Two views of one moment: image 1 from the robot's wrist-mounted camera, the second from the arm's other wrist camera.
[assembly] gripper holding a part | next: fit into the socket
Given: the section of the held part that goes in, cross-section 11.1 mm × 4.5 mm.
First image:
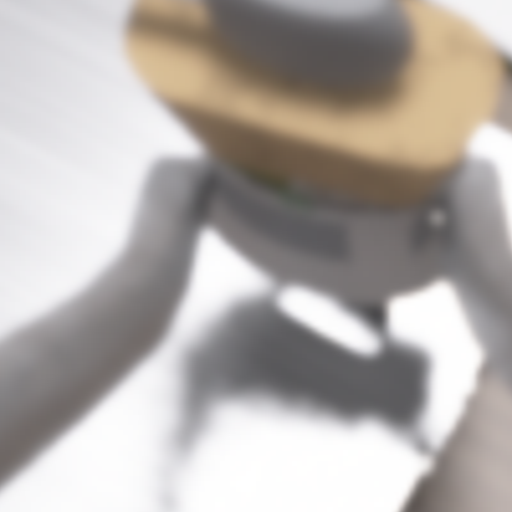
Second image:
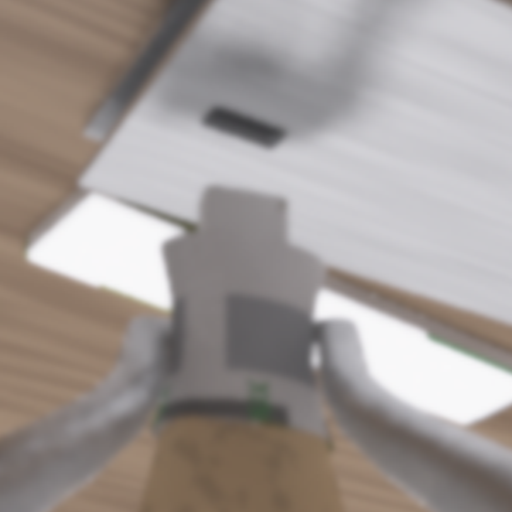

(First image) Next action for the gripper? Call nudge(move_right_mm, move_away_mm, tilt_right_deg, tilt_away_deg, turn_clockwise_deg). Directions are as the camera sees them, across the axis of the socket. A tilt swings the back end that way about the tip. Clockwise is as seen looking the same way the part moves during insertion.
nudge(-0.1, 0.1, 0, 0, 13)
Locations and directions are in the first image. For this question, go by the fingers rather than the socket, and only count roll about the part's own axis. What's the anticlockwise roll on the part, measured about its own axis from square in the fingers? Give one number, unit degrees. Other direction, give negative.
-17
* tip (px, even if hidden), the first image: [330, 266]
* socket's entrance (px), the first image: [332, 302]
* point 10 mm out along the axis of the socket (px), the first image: [329, 271]
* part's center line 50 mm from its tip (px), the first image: [308, 24]
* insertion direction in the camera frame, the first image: [0.01, 0.35, 0.94]
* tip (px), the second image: [243, 199]
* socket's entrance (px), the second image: [244, 128]
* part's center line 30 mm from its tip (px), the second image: [243, 414]
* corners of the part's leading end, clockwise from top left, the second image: [207, 182], [288, 197], [278, 216], [198, 202]
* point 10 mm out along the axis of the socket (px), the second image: [244, 189]
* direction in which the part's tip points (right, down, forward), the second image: [-0.01, -0.84, 0.54]
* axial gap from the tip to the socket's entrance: 1.17 cm
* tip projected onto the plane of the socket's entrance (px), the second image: [243, 127]
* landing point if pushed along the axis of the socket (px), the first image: [333, 303]
